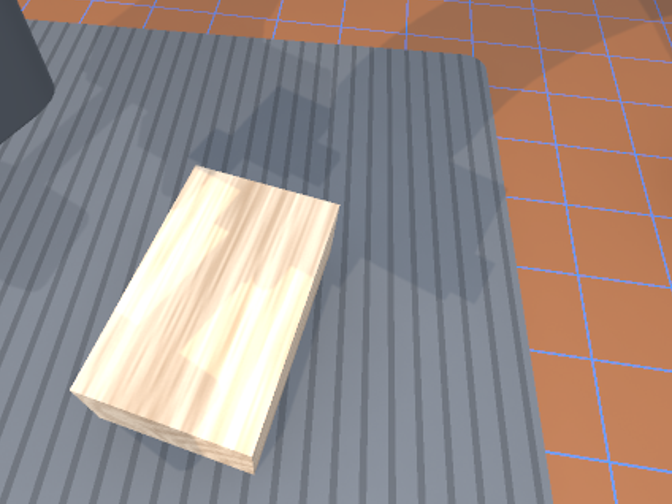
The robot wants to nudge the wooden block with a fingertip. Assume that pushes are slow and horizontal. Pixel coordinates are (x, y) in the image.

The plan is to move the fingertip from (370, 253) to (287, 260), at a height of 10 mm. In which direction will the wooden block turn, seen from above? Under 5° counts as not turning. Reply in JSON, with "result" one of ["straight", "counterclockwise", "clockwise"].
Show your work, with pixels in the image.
In the image, it goes mostly left.
The center of mass is at (222, 308). Projected to the push's height, it's at (223, 315).
The push's line passes above the center of mass.
Pushing left, above the center of mass, turns it counterclockwise.
Answer: {"result": "counterclockwise"}
